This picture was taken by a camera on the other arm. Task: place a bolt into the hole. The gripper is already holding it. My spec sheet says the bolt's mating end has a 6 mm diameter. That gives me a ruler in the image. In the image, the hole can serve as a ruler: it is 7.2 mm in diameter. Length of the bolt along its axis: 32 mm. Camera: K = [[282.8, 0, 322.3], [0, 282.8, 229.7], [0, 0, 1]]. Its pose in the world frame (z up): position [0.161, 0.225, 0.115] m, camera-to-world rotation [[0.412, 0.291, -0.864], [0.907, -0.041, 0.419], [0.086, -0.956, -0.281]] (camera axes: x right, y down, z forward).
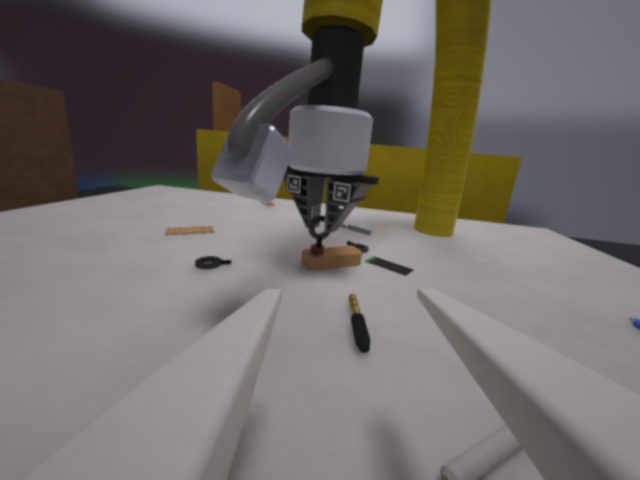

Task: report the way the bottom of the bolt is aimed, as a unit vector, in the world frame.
[0.00, 0.00, -1.00]

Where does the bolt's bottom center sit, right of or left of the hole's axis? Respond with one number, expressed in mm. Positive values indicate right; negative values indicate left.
1.2

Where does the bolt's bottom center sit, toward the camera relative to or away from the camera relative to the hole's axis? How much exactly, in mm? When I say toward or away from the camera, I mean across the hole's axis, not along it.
Hard to tell from this view: probably between 8.0 mm toward and 5.0 mm away. I'd look again from closer, or from another side.

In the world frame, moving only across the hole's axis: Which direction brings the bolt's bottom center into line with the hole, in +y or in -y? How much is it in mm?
1.6 mm +y

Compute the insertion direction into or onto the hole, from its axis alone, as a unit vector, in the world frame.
[0.00, 0.00, -1.00]

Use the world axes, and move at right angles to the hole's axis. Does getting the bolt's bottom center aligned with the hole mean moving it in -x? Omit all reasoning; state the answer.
Yes

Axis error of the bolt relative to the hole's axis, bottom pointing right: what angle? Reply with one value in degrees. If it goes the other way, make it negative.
0
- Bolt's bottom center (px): [318, 247]
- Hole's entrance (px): [317, 245]
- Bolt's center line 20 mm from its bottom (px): [320, 227]
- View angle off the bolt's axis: 70°
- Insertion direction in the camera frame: [-0.09, 0.96, 0.28]
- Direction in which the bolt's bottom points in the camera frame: [-0.09, 0.96, 0.28]
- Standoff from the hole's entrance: 0.4 mm
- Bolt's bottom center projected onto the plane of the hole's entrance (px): [318, 247]
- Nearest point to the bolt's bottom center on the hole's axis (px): [317, 245]
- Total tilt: 0°
